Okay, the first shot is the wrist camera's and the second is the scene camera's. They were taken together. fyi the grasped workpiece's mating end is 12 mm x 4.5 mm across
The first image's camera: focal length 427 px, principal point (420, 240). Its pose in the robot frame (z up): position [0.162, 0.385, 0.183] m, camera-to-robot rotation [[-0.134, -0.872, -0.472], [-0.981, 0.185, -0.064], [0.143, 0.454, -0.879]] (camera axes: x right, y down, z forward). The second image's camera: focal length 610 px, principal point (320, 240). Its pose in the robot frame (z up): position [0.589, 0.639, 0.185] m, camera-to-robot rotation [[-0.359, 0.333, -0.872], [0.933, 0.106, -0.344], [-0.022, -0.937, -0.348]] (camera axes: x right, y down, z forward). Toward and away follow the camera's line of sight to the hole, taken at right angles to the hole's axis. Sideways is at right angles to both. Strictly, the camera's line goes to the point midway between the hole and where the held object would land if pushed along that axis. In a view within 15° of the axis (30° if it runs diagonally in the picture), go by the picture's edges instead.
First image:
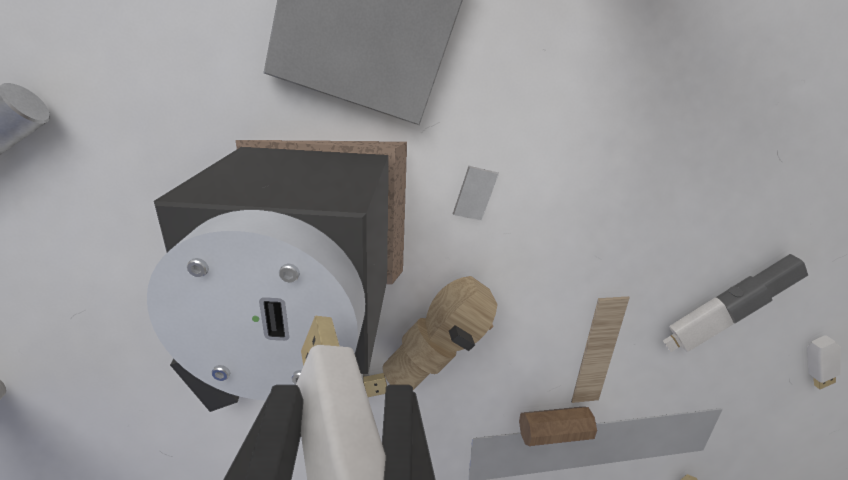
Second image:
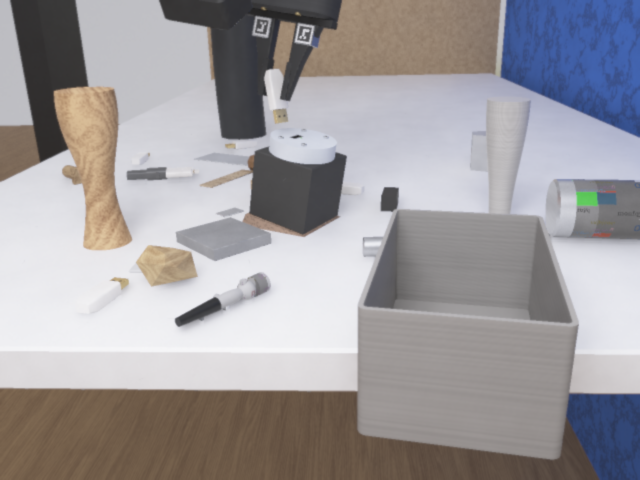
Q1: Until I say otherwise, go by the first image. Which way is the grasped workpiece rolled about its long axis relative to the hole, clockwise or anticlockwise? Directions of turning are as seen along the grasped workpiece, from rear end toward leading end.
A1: clockwise

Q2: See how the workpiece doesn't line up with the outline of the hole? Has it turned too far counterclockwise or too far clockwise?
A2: clockwise

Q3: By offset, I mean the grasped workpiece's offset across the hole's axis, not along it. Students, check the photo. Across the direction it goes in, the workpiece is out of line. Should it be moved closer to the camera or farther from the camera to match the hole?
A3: Farther

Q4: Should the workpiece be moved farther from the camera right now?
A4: Yes

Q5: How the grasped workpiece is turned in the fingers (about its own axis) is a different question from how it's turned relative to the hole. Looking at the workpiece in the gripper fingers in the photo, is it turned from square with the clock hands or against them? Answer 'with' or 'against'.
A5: with
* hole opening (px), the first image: (274, 319)
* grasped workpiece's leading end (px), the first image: (316, 334)
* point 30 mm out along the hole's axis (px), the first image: (227, 403)
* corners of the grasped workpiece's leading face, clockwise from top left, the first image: (314, 314), (332, 316), (317, 352), (300, 351)
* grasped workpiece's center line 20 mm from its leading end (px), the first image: (329, 395)
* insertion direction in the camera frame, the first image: [0.04, -0.45, 0.89]
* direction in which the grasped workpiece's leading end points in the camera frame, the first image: [-0.34, -0.50, 0.80]
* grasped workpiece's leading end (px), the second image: (281, 122)
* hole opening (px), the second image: (296, 136)
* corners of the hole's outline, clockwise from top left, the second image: (290, 137), (297, 134), (302, 136), (294, 138)
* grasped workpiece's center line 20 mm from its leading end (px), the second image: (277, 100)
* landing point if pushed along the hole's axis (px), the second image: (280, 133)
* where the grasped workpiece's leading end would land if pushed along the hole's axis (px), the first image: (325, 311)

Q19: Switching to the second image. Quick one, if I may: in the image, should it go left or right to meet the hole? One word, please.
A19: right

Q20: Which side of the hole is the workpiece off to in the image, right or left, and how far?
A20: Left, 14.4 mm

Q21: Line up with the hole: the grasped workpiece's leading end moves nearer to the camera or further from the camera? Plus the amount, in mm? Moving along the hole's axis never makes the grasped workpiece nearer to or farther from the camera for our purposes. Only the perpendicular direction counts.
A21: 4.5 mm nearer
